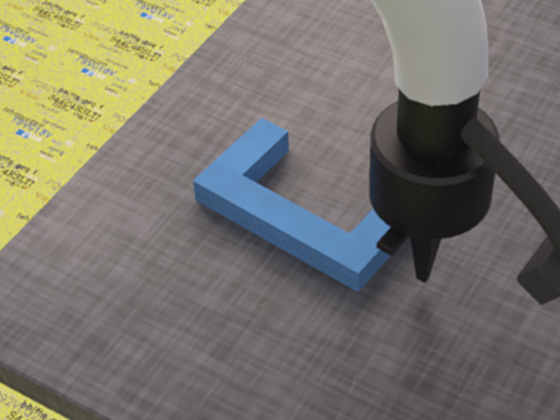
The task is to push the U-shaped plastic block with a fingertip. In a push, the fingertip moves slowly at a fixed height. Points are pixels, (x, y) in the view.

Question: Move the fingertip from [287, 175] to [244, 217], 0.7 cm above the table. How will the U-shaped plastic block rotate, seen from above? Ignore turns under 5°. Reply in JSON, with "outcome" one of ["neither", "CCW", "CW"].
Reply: {"outcome": "CCW"}
